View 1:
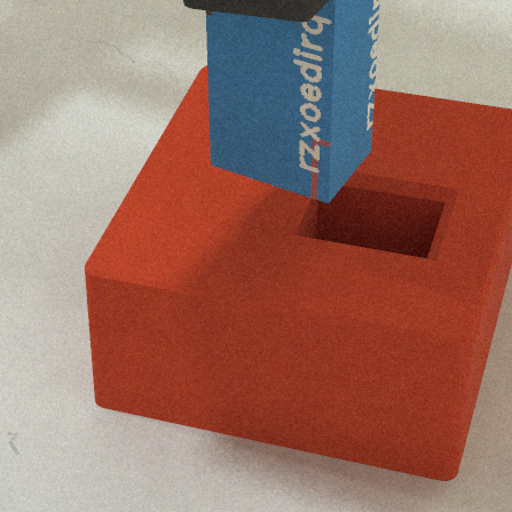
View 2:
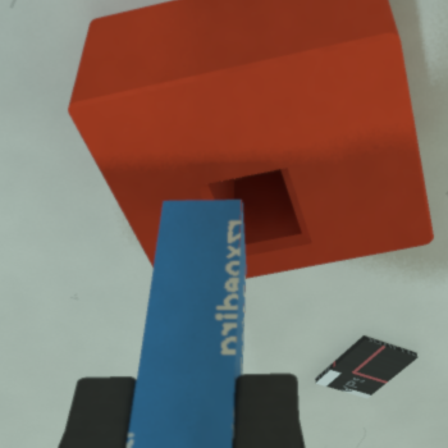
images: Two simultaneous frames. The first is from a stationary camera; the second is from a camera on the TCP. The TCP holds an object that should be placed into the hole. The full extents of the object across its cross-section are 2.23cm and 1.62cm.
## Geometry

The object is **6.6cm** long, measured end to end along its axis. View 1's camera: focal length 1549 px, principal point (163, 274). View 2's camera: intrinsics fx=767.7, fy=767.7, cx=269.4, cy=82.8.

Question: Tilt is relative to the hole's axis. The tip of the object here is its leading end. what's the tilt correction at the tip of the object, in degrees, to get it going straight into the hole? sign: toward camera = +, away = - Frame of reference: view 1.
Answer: +2.5°
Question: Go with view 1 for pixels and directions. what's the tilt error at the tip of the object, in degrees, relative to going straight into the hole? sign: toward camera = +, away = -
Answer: -2.5°
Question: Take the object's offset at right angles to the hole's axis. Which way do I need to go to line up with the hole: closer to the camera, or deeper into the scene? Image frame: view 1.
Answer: Deeper into the scene.
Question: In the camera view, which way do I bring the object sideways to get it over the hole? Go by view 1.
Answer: To the right
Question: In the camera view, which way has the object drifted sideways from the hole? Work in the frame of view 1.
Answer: To the left
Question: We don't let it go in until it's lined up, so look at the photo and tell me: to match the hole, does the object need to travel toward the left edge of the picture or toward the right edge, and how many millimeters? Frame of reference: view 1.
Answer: Toward the right edge, 14.3 mm
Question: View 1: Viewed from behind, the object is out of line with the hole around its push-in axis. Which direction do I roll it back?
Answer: Counterclockwise
